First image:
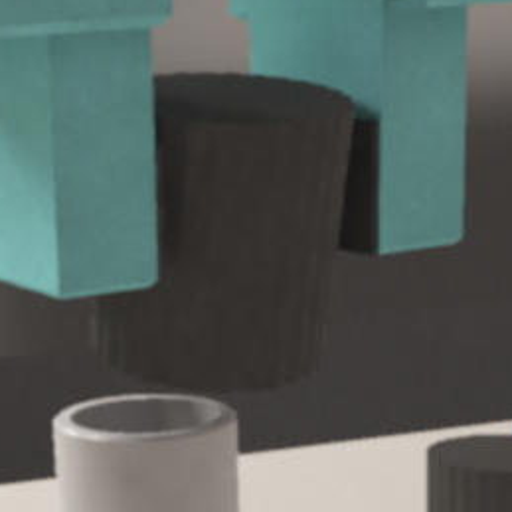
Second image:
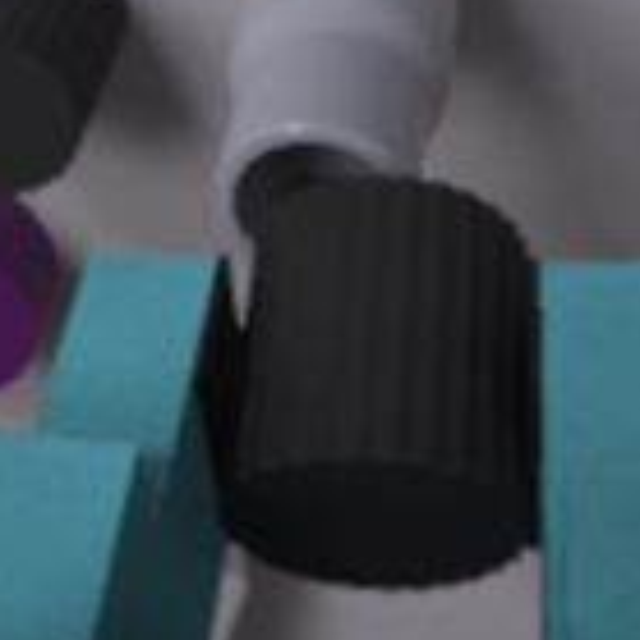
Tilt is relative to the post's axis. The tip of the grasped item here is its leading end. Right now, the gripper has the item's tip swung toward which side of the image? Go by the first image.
Left

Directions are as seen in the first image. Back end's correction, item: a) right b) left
b

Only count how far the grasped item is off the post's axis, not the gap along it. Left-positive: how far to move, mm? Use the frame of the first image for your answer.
7.4 mm

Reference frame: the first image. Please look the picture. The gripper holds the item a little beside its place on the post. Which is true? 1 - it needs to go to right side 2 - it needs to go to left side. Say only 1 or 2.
2

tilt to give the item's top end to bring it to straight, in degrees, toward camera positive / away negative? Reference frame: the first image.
-11°

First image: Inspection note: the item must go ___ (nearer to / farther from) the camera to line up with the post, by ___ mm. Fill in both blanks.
Nearer to, 3.9 mm
